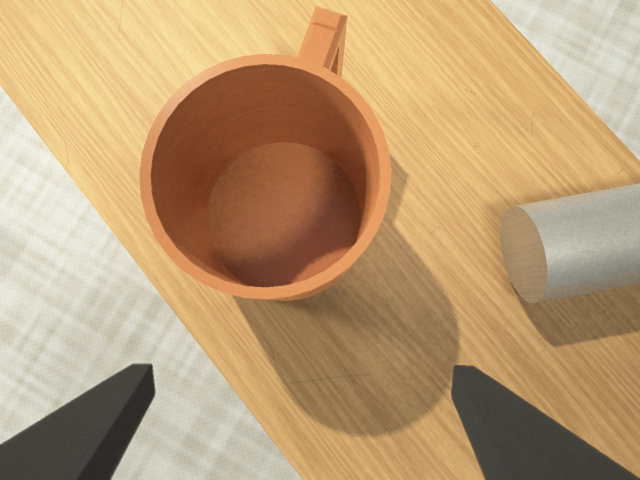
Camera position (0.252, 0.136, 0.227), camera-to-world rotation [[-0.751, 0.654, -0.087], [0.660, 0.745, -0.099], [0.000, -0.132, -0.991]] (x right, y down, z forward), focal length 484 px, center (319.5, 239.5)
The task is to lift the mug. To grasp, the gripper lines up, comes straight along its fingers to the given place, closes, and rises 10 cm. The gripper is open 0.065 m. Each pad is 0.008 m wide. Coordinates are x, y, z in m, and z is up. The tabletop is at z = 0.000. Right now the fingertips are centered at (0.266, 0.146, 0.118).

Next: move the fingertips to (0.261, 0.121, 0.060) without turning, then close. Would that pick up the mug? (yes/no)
no

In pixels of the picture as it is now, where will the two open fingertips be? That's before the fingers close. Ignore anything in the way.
(175, 287) and (365, 288)

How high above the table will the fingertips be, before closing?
0.060 m
